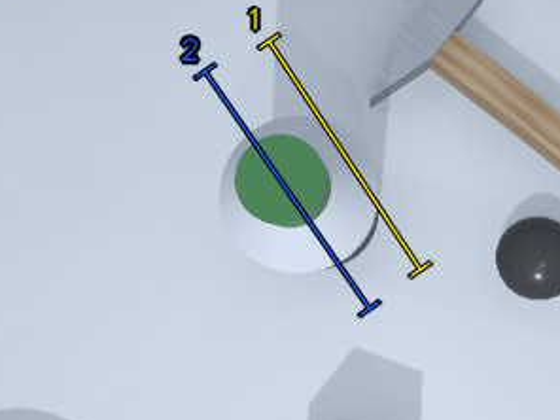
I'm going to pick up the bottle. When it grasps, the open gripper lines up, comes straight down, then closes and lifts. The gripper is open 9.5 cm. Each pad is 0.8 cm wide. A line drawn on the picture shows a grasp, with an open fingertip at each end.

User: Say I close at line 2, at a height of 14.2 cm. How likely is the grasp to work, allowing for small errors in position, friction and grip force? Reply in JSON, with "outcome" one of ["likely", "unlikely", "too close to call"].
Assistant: {"outcome": "likely"}
